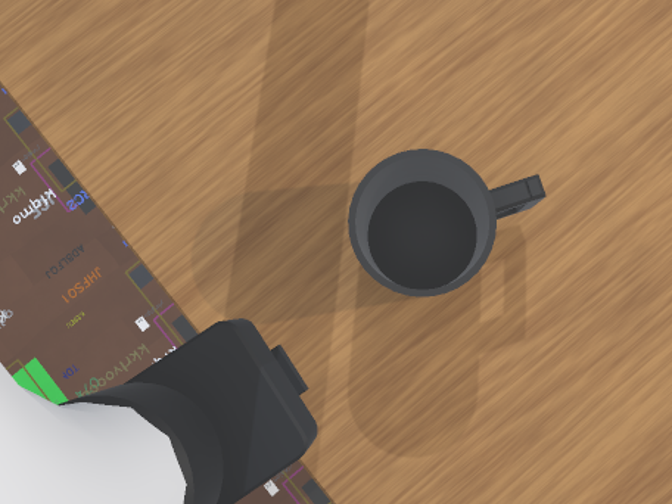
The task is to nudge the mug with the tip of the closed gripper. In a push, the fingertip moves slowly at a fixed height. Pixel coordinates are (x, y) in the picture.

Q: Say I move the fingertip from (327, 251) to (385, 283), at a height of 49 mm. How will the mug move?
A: It slides, and turns counterclockwise by about 30° (seen from above).
